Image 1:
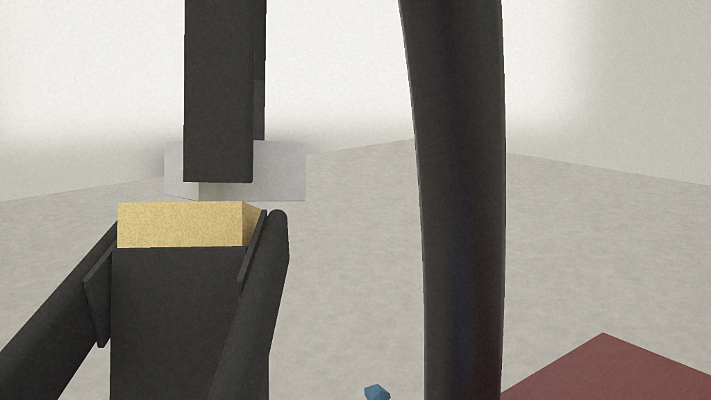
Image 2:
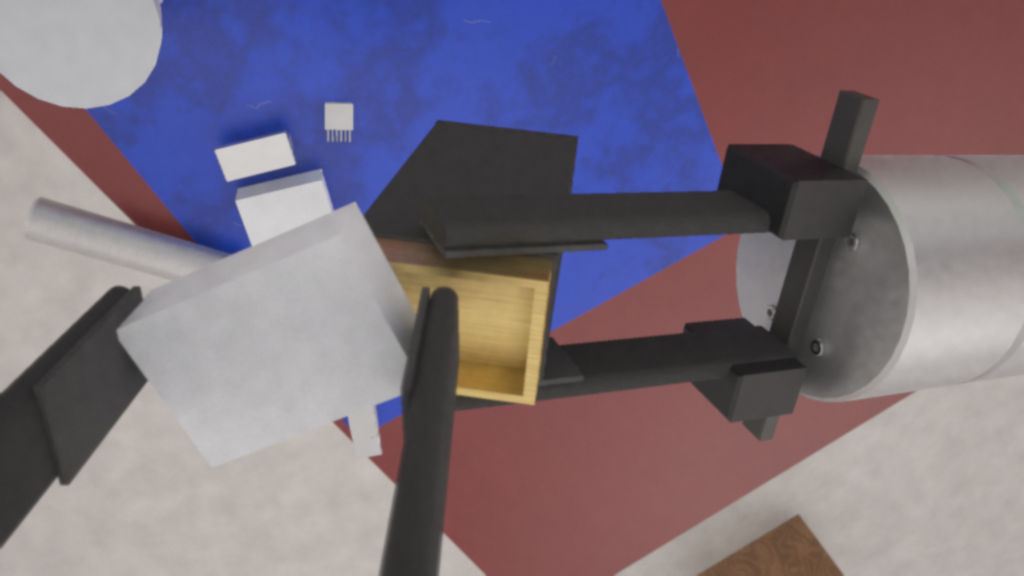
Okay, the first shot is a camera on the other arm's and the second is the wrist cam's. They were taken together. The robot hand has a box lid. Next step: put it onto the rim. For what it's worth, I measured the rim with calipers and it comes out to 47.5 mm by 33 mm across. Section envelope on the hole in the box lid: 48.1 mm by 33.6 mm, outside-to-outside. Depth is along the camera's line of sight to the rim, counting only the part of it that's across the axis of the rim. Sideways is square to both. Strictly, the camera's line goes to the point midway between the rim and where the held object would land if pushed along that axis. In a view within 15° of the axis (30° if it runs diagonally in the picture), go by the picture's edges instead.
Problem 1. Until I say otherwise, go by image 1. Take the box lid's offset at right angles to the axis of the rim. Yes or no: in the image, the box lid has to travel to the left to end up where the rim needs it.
Yes
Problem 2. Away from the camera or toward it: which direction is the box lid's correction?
Toward the camera.
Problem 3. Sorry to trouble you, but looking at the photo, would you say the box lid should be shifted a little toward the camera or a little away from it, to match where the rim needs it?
toward
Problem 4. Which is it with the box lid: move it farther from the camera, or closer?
Move it closer to the camera, 31.5 mm.
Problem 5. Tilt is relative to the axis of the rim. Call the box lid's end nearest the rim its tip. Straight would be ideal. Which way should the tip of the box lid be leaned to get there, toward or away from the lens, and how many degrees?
Toward the lens, 8°
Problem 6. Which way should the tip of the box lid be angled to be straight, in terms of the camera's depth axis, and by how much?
Toward the camera, 8°
